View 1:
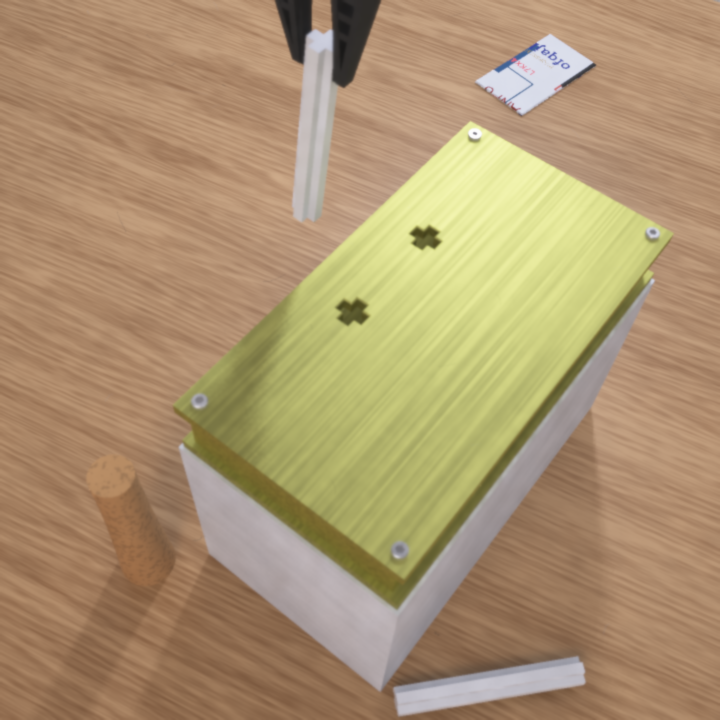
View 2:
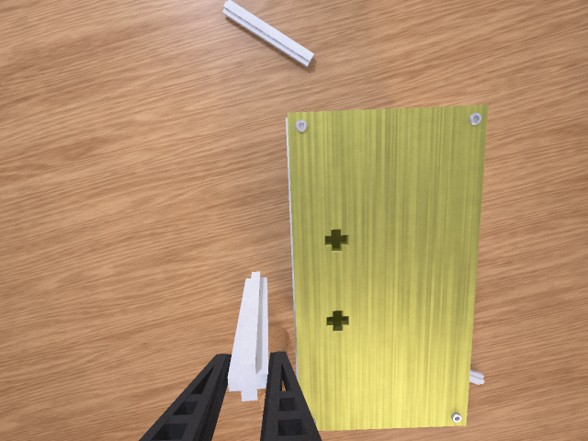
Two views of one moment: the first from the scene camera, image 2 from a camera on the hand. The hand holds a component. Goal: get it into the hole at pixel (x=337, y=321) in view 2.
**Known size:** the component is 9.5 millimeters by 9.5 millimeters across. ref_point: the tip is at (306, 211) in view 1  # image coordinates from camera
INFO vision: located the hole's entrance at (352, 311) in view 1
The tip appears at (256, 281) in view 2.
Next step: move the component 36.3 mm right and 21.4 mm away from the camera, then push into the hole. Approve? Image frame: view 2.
No. Tilt the component's tail end 5 degrees left, pivoting on its tip. Then make that move, and slide it straight in.
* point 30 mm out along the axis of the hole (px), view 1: (355, 249)
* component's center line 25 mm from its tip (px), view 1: (312, 158)
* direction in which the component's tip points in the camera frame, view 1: [-0.13, 0.51, 0.85]
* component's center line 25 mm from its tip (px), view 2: (254, 304)
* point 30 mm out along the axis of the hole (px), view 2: (348, 361)
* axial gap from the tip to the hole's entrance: 1.5 mm
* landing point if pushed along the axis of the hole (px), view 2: (257, 280)
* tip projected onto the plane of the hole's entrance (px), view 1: (306, 214)

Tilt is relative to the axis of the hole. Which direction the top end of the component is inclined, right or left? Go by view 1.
It is inclined to the right.

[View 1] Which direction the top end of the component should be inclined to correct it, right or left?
It should be inclined to the left.
